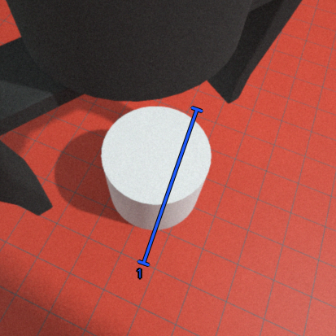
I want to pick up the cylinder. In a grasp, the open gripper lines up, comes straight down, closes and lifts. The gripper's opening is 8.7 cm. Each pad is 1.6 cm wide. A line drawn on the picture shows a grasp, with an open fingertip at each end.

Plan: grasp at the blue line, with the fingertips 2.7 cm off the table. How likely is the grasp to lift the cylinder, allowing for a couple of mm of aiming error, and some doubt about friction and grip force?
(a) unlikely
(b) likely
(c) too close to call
b
